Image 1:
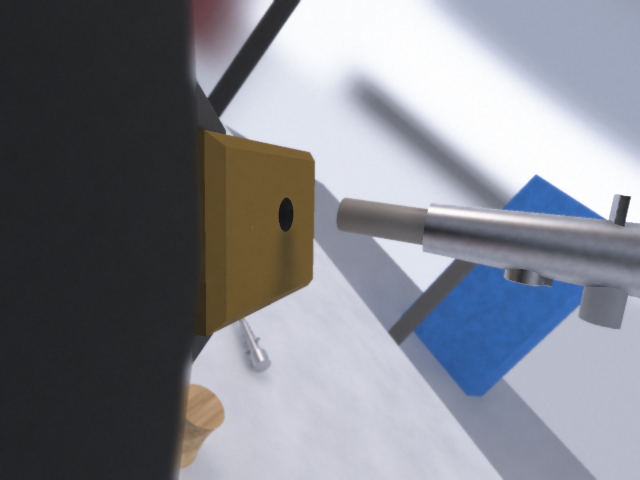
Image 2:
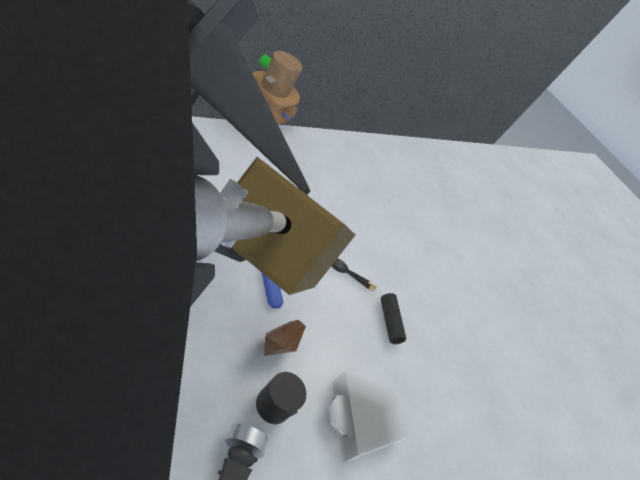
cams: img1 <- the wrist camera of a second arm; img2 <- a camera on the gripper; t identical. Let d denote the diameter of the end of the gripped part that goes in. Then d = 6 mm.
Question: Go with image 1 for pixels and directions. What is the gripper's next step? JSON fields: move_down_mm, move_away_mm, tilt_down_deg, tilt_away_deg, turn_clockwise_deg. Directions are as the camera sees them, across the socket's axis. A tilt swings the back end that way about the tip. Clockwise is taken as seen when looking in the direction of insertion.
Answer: {"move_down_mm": 0.5, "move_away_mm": -0.6, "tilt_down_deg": -6, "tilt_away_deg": -1, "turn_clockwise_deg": 0}
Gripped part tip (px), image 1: (342, 214)
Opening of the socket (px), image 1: (286, 214)
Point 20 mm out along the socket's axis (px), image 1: (395, 219)
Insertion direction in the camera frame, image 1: [-0.93, -0.06, 0.36]
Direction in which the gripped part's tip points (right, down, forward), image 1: [-0.92, -0.17, 0.35]
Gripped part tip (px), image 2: (276, 221)
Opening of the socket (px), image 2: (282, 224)
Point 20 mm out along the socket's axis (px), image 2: (264, 218)
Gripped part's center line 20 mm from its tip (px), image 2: (251, 220)
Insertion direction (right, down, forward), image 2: [0.15, 0.06, 0.99]
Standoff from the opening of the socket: 10.5 mm
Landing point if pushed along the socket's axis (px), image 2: (284, 224)
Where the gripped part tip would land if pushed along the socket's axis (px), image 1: (287, 211)
